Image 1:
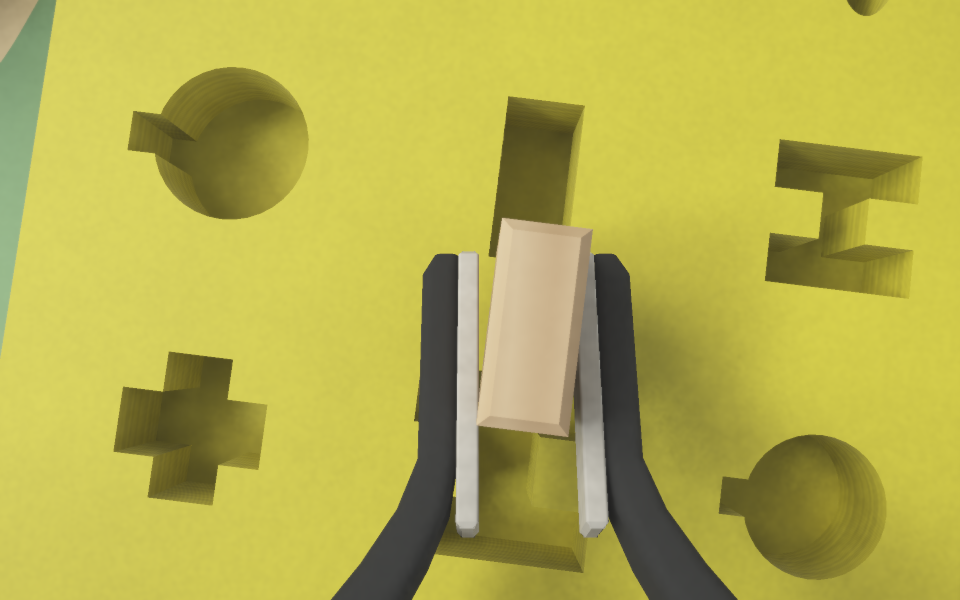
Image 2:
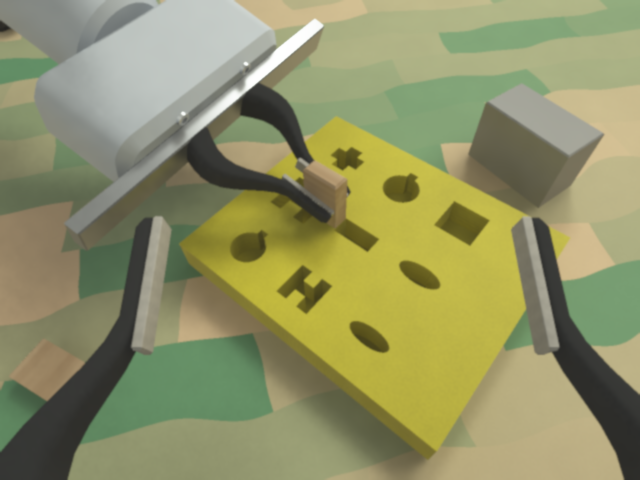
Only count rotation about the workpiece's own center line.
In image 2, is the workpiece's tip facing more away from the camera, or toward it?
Away
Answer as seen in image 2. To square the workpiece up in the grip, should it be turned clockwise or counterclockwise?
Counterclockwise
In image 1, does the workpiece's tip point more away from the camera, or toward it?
Away
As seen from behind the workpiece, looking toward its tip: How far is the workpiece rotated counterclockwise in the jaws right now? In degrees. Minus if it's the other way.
-7
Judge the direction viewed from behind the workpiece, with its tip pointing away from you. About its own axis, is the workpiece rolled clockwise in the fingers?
Yes
